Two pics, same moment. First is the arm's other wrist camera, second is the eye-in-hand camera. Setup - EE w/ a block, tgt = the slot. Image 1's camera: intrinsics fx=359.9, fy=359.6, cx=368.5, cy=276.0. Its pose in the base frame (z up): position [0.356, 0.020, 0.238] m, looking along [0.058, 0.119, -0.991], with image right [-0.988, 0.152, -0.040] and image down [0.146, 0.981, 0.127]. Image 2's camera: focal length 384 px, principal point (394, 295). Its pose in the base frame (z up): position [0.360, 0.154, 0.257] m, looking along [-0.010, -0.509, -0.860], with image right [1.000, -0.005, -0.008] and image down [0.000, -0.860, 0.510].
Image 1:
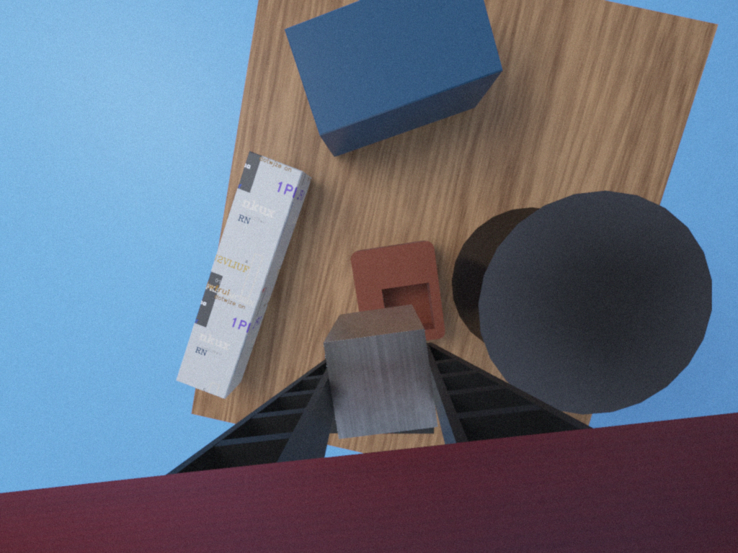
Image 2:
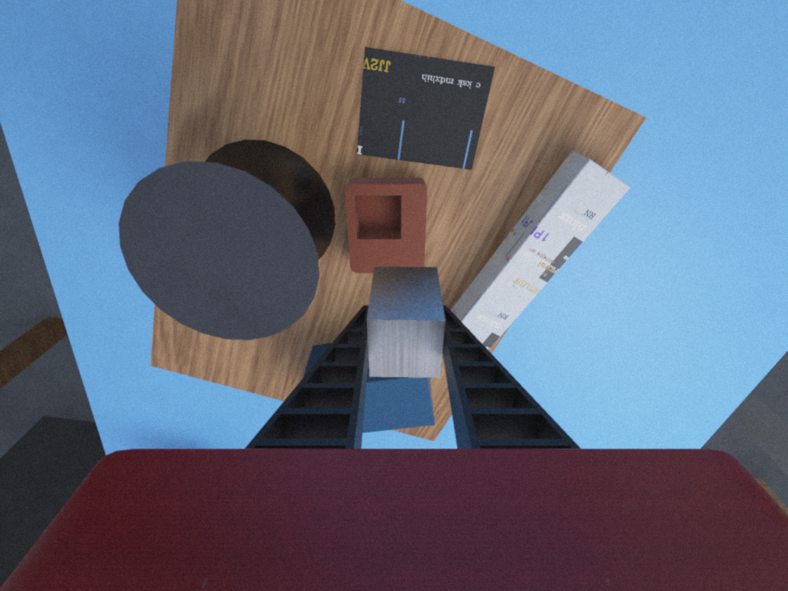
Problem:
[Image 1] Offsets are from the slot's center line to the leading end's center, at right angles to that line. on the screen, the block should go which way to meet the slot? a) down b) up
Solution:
a

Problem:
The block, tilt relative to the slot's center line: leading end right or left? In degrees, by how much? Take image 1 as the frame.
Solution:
0 deg

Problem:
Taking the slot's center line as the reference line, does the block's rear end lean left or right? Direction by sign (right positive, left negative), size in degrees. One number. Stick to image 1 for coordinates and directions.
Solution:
0

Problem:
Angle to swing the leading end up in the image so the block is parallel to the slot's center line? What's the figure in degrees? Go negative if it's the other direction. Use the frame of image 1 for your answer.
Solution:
2
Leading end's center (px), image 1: (380, 344)
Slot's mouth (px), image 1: (408, 308)
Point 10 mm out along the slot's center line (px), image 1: (409, 312)
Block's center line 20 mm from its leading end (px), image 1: (380, 361)
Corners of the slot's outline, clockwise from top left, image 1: (381, 289), (428, 282), (435, 328), (388, 334)
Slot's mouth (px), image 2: (378, 218)
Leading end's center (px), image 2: (404, 293)
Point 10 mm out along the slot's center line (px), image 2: (377, 223)
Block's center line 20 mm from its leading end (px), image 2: (405, 318)
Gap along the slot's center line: 85 mm
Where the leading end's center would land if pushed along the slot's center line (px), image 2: (402, 228)
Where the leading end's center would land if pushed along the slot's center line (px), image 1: (381, 301)
